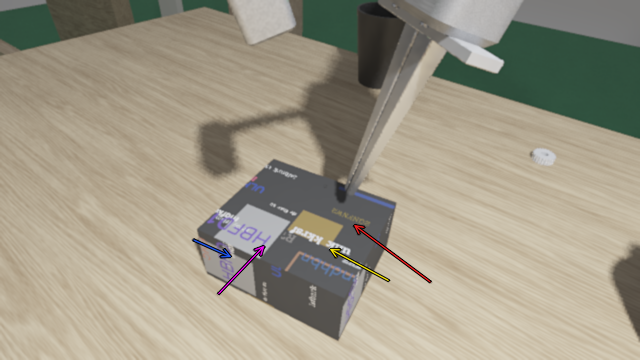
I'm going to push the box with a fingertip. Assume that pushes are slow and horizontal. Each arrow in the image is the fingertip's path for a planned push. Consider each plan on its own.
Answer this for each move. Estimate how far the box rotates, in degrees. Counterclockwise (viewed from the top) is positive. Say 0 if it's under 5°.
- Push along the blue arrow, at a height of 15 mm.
11
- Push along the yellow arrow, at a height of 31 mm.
0
